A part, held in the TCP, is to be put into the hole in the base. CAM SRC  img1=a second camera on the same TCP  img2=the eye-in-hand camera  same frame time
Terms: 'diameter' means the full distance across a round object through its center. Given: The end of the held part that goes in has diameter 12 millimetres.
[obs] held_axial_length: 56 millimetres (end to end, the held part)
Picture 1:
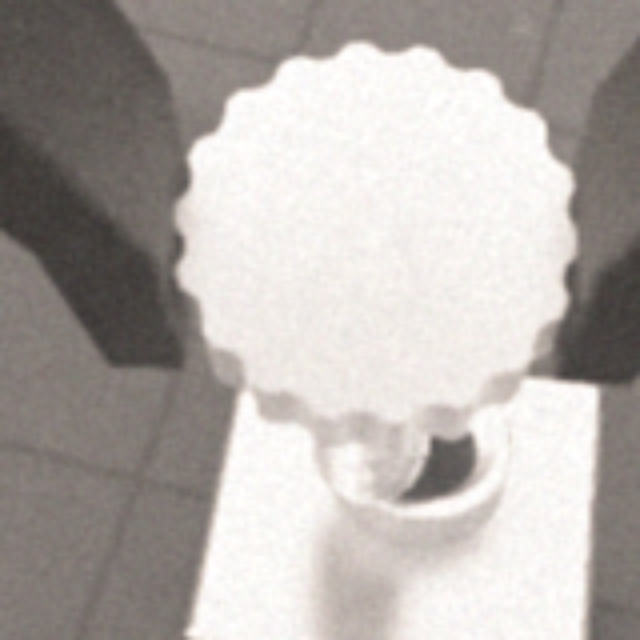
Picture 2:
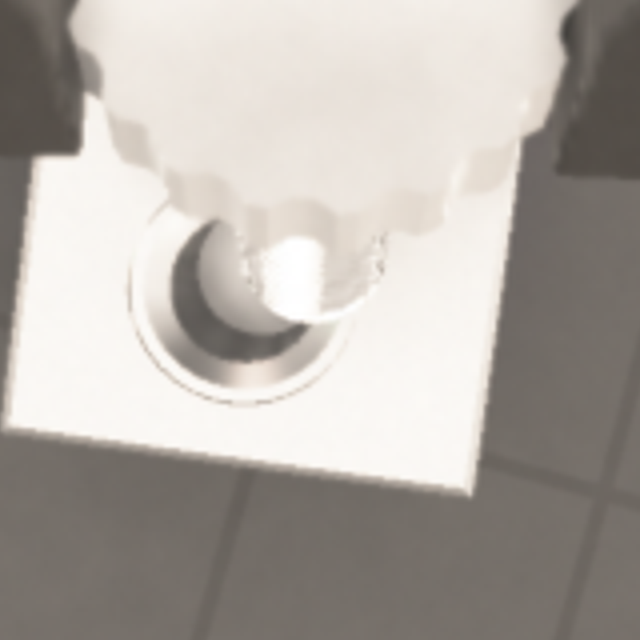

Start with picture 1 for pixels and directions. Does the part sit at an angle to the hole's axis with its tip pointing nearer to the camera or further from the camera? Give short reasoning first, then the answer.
Tip at (368, 449)
50 mm back along its center line: (375, 260)
If it were straight, that would be at (395, 81)
The difference has a component of 154.7 px nearer to the camera
At about 9.6 px/mm, that's 154.7 / 9.6 = 16.1 mm
Its tail end leans asin(16.1 / 50) = 19° that way, so its tip points further from the camera
Answer: Further
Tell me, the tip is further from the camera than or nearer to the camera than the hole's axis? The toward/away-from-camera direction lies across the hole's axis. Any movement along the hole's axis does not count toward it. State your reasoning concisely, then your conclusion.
Tip at (368, 449), hole at (421, 437)
Gap along the axis ≈ 1.9 mm
Pushed straight in, it lands at (367, 460)
Its miss has a component of 27.6 px nearer to the camera
Scale that way ≈ 7.88 px/mm
Offset = 27.6 / 7.88 = 3.5 mm
Answer: Nearer
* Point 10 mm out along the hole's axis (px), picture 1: (428, 379)
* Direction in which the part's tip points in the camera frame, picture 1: [0.00, 0.25, 0.97]
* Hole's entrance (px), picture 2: (243, 288)
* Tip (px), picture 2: (313, 252)
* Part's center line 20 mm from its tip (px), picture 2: (316, 172)
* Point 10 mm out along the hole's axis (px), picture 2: (236, 296)
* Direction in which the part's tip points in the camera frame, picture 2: [0.00, 0.25, 0.97]
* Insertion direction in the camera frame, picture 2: [0.03, -0.08, 1.00]
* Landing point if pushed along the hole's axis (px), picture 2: (313, 251)
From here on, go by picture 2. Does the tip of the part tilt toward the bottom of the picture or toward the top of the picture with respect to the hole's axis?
Down
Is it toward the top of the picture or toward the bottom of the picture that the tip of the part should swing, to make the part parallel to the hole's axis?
Up
